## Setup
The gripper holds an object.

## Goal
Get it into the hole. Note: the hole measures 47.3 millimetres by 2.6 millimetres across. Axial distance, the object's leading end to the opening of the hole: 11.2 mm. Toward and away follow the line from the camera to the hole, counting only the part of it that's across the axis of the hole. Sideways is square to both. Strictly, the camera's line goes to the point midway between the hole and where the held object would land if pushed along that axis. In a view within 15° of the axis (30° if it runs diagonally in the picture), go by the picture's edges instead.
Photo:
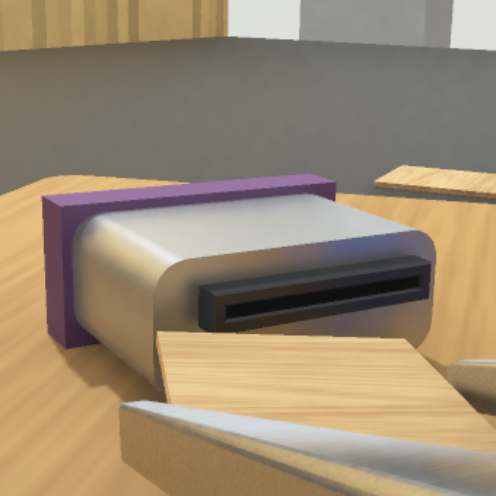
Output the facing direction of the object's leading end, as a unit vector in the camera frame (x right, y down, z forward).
[-0.20, -0.23, 0.95]
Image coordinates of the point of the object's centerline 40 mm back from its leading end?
x=332, y=421
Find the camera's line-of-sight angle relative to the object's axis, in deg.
20°
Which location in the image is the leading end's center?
x=283, y=340
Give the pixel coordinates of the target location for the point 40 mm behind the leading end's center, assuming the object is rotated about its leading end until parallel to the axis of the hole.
x=418, y=419
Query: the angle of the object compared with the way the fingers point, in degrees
25°
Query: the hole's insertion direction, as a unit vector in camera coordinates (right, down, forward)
[-0.54, -0.25, 0.81]
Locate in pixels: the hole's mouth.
x=330, y=297
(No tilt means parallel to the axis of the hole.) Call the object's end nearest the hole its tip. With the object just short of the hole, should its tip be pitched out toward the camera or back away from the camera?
Out toward the camera
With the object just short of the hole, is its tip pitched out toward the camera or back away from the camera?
Back away from the camera
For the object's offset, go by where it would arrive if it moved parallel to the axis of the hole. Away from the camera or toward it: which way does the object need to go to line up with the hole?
away
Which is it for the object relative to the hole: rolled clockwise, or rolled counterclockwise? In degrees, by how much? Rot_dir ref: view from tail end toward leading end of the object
clockwise, 4°
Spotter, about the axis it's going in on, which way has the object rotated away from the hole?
Clockwise
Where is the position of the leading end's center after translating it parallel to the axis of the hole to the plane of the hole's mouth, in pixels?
x=253, y=323
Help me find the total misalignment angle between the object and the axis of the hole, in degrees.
21°
